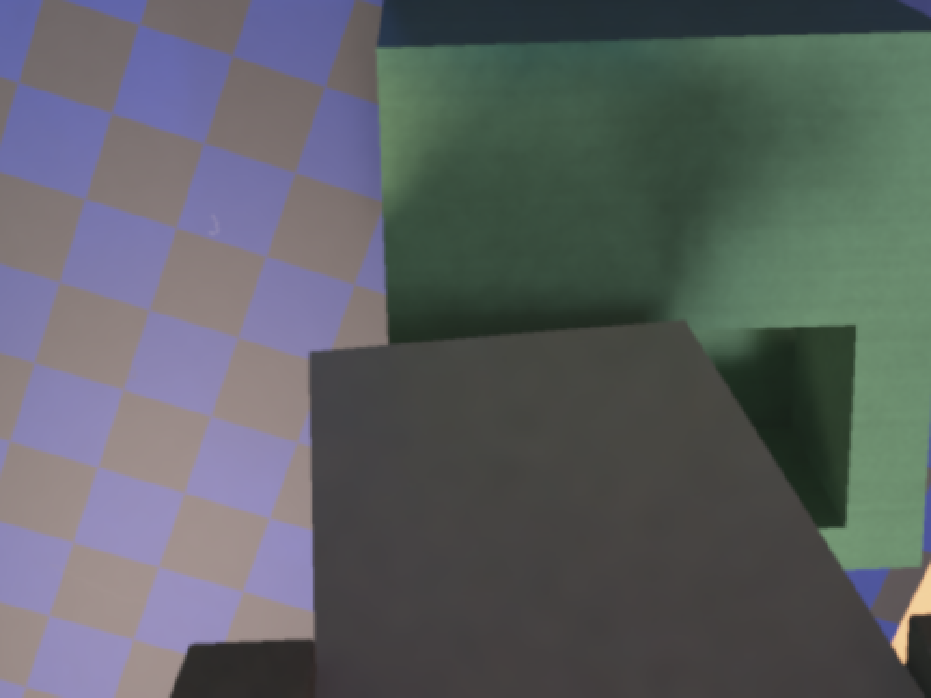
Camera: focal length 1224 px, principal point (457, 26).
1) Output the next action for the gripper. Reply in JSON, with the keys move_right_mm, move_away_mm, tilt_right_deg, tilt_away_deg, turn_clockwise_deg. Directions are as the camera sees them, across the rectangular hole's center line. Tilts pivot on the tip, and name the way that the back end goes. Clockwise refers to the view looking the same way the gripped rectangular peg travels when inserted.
{"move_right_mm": 16.3, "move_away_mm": 7.2, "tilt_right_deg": -5, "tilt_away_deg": -3, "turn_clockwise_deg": 0}
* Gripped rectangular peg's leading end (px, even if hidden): (499, 428)
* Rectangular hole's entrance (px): (667, 435)
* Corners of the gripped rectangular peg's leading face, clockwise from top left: (321, 355), (669, 326), (664, 495), (331, 529)
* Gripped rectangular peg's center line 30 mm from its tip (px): (563, 652)
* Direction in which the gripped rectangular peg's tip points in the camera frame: [-0.13, -0.25, 0.96]
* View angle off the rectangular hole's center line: 33 degrees
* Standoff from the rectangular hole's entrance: 3.5 mm
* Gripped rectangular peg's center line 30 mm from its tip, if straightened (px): (524, 642)
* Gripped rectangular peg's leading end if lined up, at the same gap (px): (674, 454)
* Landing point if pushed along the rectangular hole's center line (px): (497, 409)
